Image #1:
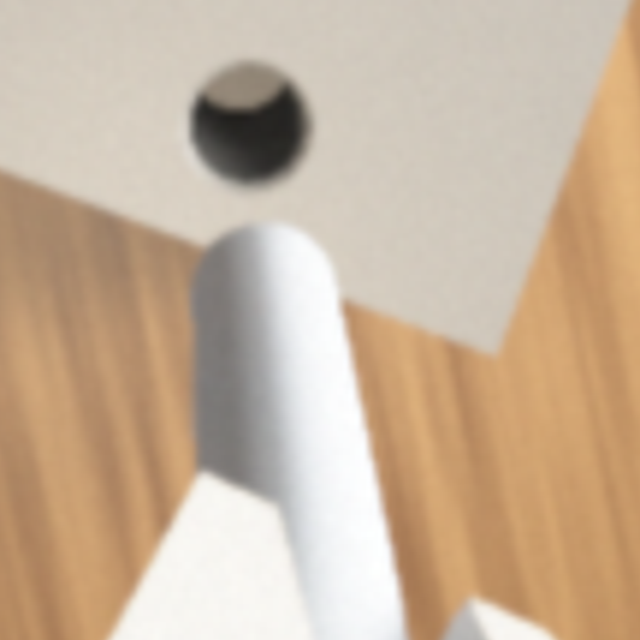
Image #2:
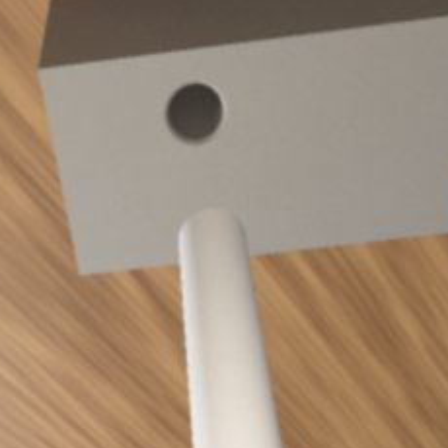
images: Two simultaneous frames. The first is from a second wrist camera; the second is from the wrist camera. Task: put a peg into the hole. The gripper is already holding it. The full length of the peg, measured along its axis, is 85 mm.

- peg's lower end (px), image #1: (261, 294)
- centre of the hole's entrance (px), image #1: (246, 127)
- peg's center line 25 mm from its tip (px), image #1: (273, 395)
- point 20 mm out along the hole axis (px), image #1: (252, 174)
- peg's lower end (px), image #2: (212, 239)
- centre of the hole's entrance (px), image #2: (196, 113)
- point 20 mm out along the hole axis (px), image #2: (201, 153)
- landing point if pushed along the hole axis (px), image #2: (194, 109)
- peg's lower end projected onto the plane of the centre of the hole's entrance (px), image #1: (245, 135)
